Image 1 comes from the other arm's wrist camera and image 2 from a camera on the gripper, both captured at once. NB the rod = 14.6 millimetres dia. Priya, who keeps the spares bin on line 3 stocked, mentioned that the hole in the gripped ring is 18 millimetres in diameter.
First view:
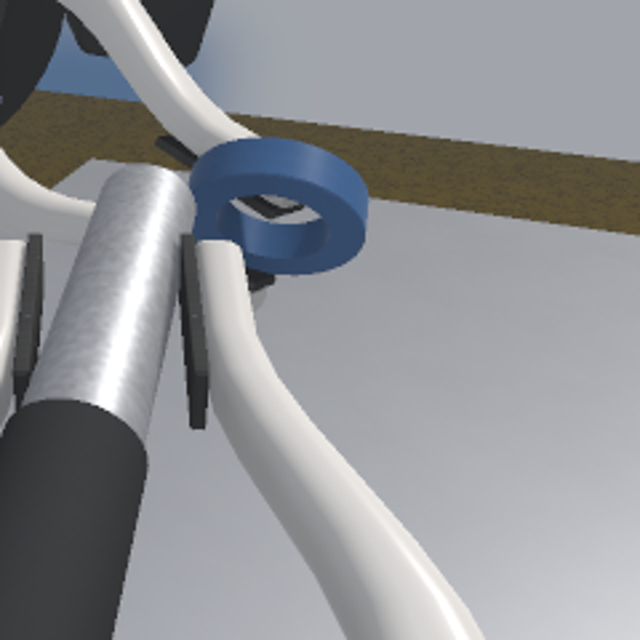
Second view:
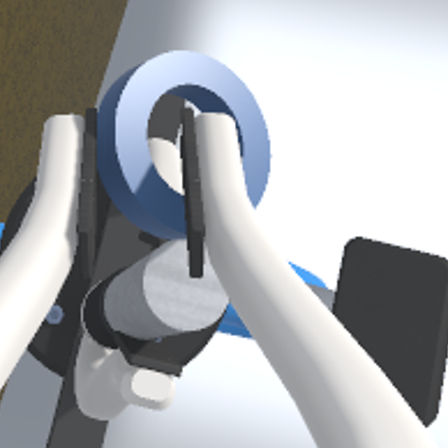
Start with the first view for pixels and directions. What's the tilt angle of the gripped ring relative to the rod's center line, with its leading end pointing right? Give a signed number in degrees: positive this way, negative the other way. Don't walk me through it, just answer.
0
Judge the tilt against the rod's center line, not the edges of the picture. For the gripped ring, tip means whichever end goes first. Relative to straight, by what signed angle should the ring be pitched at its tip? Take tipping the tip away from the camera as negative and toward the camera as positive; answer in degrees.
+21°
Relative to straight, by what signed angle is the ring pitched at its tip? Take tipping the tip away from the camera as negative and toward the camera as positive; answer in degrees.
-21°
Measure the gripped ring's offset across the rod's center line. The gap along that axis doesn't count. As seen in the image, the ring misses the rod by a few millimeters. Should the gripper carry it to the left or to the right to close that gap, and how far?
To the left, 19.3 mm
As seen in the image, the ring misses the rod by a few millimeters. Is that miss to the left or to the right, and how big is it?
To the right, 19.3 mm
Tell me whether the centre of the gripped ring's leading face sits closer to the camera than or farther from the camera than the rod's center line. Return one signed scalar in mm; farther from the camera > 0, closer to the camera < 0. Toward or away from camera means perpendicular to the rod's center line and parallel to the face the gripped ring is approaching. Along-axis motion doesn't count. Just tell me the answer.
6.5
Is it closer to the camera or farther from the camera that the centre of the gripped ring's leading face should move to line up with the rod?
Closer
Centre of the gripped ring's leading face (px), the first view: [271, 228]
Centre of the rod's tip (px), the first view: [147, 205]
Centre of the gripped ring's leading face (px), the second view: [172, 148]
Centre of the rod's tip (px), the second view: [187, 283]
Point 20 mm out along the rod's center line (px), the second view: [219, 270]
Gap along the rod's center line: 9.5 mm
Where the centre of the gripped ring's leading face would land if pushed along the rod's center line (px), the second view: [160, 161]
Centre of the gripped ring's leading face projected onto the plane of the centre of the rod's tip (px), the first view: [267, 265]
